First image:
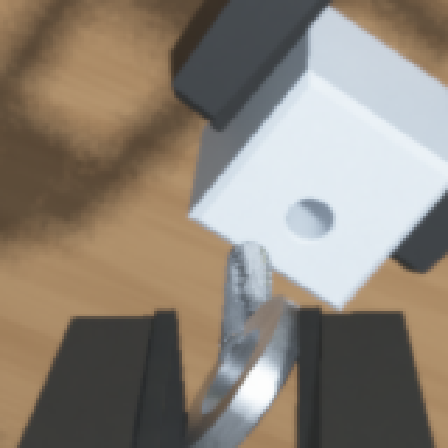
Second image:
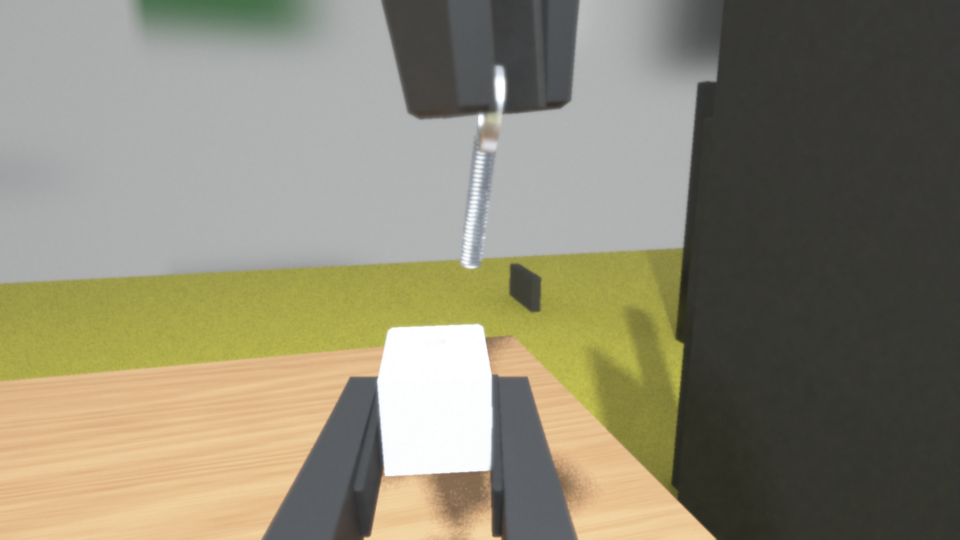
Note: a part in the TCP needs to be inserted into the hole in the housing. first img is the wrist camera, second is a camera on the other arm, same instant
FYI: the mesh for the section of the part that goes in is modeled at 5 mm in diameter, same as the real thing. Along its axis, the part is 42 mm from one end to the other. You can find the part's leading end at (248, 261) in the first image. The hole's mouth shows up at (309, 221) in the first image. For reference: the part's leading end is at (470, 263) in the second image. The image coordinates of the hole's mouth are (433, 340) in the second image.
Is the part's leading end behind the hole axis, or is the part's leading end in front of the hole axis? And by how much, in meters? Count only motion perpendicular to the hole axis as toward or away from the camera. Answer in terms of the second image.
In front, 0.0011 m
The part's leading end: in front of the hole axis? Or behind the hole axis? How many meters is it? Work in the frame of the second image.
In front, 0.0011 m
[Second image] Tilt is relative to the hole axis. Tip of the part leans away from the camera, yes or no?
Yes
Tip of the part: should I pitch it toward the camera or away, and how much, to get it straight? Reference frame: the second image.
Toward, 12.8°
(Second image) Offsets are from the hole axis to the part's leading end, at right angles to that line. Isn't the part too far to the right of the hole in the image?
Yes
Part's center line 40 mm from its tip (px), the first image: (242, 406)
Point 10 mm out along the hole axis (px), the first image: (308, 264)
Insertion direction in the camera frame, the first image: [-0.02, -0.42, 0.91]
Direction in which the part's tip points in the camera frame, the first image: [-0.06, -0.18, 0.98]
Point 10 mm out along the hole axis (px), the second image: (431, 301)
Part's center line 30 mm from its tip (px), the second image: (486, 131)
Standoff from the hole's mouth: 0.0192 m
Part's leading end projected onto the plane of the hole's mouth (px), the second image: (471, 341)
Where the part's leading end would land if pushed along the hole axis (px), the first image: (256, 176)
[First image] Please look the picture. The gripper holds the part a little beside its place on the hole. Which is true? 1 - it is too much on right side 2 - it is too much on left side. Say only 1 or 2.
2
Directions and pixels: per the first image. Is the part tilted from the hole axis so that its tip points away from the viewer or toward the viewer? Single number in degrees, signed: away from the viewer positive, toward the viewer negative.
+14.3
